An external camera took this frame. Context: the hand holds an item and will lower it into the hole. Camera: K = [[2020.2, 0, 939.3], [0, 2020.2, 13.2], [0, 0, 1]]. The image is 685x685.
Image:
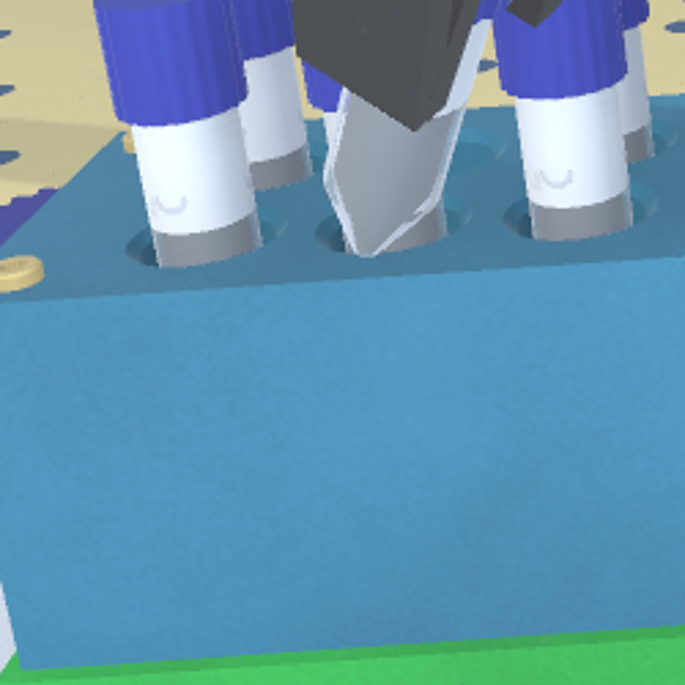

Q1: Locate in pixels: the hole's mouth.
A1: (434, 153)

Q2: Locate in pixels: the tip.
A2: (366, 246)

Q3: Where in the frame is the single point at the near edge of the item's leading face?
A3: (365, 257)

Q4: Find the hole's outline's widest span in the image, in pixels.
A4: 124 px

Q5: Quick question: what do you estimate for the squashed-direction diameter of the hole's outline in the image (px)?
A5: 40 px

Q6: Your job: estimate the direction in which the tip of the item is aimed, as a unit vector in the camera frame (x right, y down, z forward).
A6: [-0.34, 0.71, 0.62]

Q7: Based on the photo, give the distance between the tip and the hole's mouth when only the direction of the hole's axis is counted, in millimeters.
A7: 7 mm

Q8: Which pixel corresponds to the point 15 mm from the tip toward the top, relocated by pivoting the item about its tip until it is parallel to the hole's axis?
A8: (341, 94)

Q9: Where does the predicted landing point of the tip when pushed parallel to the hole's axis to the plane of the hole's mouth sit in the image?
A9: (378, 319)

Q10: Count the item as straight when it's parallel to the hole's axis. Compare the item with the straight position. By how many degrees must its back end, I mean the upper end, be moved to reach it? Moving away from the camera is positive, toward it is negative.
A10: +30°

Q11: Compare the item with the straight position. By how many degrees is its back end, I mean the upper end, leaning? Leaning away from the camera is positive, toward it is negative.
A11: -30°

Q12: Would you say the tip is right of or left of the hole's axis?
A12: Left

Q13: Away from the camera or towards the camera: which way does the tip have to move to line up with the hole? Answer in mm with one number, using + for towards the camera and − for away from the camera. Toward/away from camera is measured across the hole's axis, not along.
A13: -43

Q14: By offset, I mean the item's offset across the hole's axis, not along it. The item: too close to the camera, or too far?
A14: Too close
